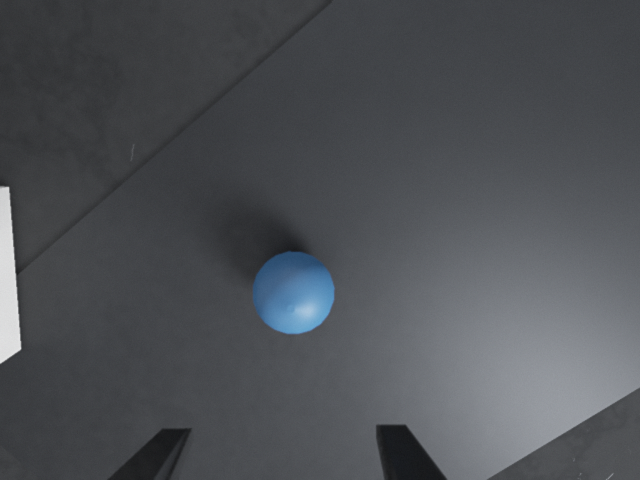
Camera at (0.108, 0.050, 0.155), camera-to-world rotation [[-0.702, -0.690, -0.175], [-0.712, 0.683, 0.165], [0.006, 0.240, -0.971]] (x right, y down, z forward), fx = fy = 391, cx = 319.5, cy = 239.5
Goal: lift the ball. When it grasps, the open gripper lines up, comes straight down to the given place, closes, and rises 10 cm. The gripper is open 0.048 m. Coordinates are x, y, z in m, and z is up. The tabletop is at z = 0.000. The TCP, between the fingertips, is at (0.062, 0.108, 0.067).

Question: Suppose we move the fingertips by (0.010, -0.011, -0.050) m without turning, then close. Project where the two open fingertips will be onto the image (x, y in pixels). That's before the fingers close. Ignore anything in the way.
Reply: (234, 304) and (360, 302)

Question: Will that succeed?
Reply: Yes

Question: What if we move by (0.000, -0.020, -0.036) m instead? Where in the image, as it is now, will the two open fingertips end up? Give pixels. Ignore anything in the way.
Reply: (263, 323) and (403, 321)
